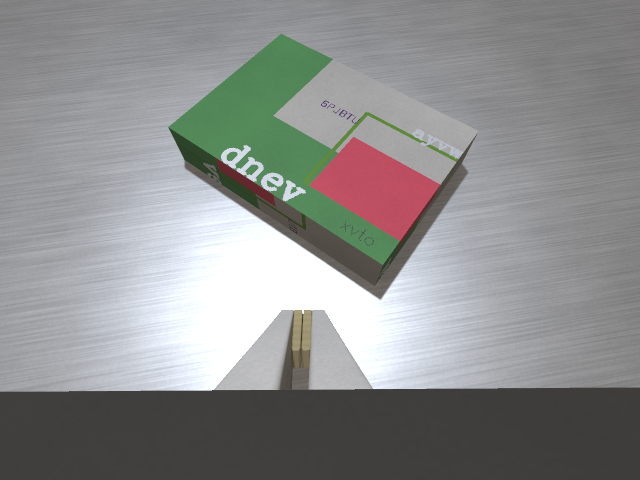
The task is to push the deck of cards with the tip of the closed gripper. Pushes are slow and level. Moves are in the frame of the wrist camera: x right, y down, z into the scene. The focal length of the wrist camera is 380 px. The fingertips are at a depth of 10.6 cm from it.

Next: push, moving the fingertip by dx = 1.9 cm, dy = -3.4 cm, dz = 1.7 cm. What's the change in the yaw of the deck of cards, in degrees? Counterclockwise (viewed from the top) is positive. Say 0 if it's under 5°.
19
